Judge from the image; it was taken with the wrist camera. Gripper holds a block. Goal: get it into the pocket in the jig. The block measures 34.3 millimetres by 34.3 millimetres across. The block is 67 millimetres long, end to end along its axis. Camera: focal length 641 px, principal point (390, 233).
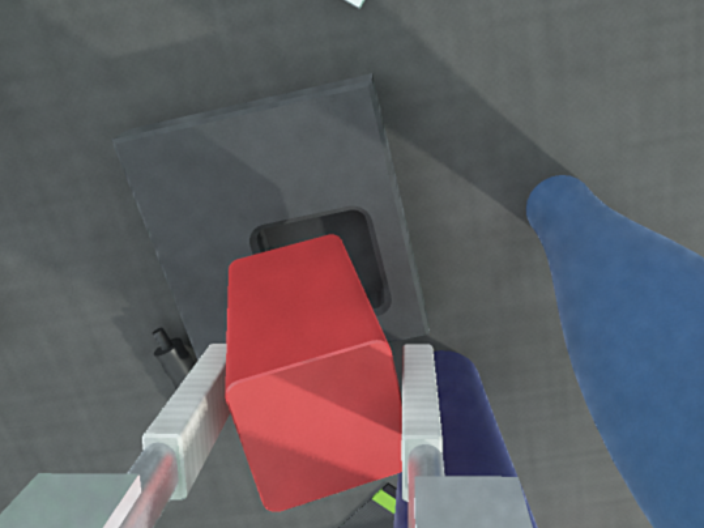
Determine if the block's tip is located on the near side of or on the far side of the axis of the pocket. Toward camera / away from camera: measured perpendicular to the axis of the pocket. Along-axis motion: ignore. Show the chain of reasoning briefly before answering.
Tip at (297, 297), pocket at (321, 271)
Gap along the axis ≈ 14.3 mm
Pushed straight in, it lands at (303, 276)
Its miss has a component of 9.0 px to the far side
Scale that way ≈ 2.77 px/mm
Offset = 9.0 / 2.77 = 3.2 mm
Answer: far side
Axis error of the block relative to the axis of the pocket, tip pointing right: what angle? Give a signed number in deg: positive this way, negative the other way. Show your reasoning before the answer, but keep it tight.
Tip at (297, 297)
50 mm back along its center line: (316, 386)
If it were straight, that would be at (271, 396)
The difference has a component of 41.7 px right
At about 4.3 px/mm, that's 41.7 / 4.3 = 9.7 mm
Its tail end leans asin(9.7 / 50) = 11° that way, so its tip points left
Answer: -11
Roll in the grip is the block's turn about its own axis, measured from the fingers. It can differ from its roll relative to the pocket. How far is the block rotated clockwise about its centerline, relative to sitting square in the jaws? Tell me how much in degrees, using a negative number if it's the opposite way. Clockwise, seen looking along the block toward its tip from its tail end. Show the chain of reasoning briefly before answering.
Across its tip, its midline runs from (243, 312) to (350, 282)
Square in the fingers, that would run from (241, 302) to (351, 291)
So it's rolled about 11° counterclockwise
Answer: -11
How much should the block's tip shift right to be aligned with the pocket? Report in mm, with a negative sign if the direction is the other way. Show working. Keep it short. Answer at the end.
Tip at (297, 297), pocket at (321, 271)
Gap along the axis ≈ 14.3 mm
Pushed straight in, it lands at (303, 276)
Its miss has a component of 17.1 px left
Scale that way ≈ 3.09 px/mm
Offset = 17.1 / 3.09 = 5.5 mm
Answer: 5.5
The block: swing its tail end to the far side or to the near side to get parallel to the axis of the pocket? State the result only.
far side
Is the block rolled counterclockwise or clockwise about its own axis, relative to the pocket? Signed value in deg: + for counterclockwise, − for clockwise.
-1
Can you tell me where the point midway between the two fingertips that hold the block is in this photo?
(321, 369)
